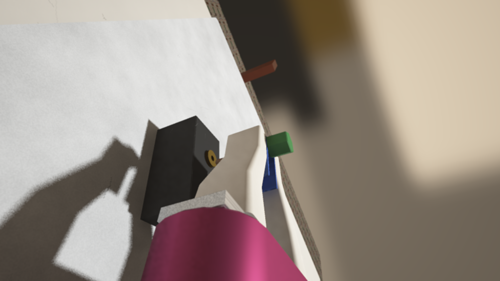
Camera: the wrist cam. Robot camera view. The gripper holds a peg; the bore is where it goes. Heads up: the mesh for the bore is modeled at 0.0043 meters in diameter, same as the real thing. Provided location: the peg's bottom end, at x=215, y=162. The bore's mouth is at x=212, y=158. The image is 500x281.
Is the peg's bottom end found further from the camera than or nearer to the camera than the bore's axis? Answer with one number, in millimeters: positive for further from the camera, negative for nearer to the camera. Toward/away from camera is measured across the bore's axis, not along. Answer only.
-15.4
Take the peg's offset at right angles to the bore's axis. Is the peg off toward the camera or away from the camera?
toward the camera
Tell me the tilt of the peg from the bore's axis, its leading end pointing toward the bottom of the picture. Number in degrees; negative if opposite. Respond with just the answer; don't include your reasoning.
-1
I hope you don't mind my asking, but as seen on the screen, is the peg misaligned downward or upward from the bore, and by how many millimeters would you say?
Downward, 3.7 mm
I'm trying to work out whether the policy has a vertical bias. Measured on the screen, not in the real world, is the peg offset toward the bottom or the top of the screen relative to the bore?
Bottom
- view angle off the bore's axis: 65 deg
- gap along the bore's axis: 8.2 mm
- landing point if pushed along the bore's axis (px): x=204, y=166
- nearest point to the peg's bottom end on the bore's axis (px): x=222, y=155
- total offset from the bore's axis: 15.8 mm
